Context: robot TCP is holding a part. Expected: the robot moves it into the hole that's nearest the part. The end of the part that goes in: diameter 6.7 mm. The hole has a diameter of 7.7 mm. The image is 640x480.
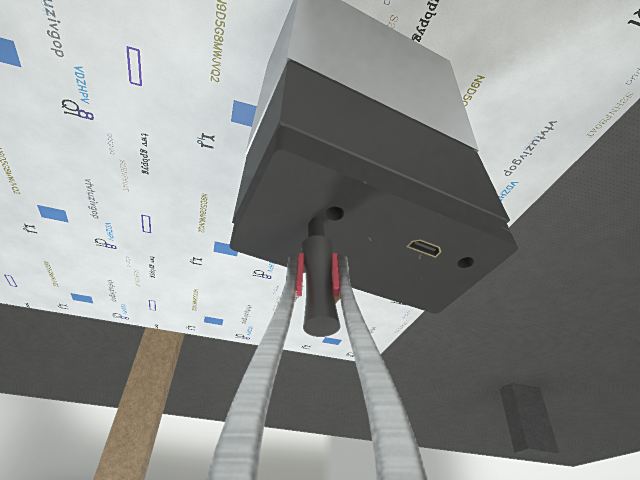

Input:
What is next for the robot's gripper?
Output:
Tilt the part's tail end 2.6° left, pivoting on its tip. Shift the part 8 mm right and 4 mm toward the camera. Then guide it straight in.

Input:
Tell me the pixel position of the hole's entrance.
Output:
(334, 213)

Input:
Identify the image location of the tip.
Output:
(315, 221)

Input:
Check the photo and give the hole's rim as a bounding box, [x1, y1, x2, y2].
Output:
[325, 206, 344, 220]

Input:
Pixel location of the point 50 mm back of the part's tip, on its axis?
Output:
(321, 324)

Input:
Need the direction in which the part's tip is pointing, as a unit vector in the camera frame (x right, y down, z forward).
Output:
[-0.04, -0.71, 0.70]

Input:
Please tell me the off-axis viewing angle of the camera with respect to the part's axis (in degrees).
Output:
43.1°

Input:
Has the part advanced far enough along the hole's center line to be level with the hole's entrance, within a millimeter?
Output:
yes

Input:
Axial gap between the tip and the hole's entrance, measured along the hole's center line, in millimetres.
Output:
0 mm

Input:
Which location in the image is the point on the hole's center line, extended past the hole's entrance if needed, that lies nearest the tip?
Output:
(334, 214)

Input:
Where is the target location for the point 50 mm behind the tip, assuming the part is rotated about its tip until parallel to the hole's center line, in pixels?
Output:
(314, 324)

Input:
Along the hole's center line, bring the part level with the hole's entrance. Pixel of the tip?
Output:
(315, 220)
